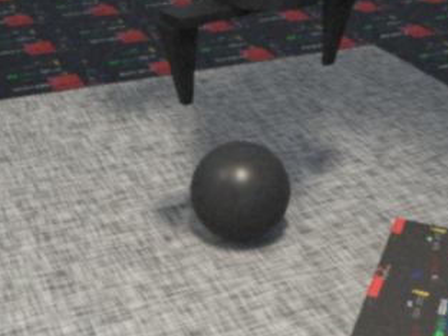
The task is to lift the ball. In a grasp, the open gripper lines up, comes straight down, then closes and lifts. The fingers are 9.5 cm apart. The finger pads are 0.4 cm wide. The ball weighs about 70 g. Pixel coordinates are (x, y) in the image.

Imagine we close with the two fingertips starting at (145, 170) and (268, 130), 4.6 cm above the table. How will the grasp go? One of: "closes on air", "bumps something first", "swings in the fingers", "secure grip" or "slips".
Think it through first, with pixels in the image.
Way in: clear.
Between the pads: nothing. They close 0.2 cm to the side of it.
Answer: closes on air
